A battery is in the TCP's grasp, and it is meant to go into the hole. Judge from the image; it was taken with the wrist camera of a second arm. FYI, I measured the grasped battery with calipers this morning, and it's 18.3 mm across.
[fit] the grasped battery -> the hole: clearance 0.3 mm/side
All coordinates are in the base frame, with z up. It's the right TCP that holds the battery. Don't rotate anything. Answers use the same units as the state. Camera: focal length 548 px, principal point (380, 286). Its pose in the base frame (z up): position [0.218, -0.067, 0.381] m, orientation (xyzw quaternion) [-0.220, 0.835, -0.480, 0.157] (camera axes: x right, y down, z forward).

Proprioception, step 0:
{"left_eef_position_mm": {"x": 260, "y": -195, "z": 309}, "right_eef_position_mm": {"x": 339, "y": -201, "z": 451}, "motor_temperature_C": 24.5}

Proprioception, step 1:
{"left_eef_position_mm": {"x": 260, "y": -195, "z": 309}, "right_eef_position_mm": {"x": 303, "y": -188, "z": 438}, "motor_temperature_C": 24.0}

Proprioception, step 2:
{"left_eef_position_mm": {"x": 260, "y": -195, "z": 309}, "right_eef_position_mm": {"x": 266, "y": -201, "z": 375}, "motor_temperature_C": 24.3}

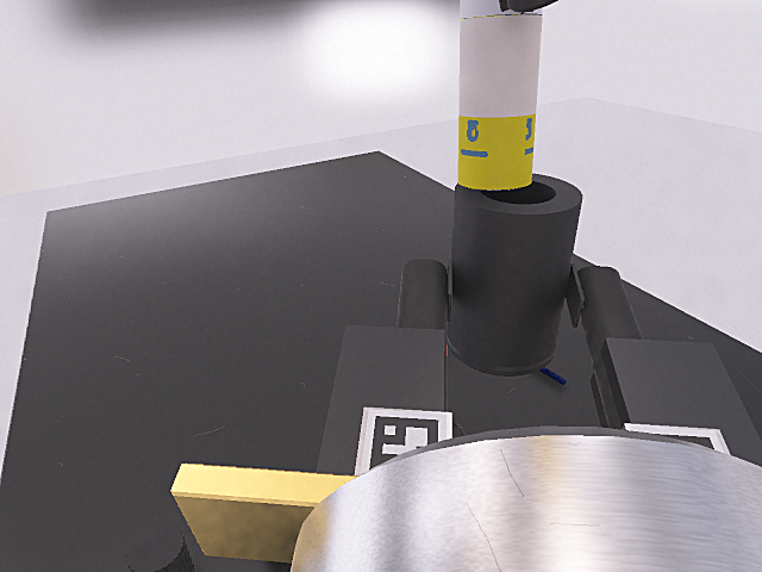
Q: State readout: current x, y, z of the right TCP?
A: {"x": 266, "y": -201, "z": 375}
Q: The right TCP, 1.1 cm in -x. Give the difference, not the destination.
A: {"x": -11, "y": 0, "z": 0}
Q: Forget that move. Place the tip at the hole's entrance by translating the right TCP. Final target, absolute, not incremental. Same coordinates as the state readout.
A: {"x": 261, "y": -203, "z": 373}
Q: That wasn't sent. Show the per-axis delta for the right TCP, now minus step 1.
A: {"x": -37, "y": -13, "z": -63}
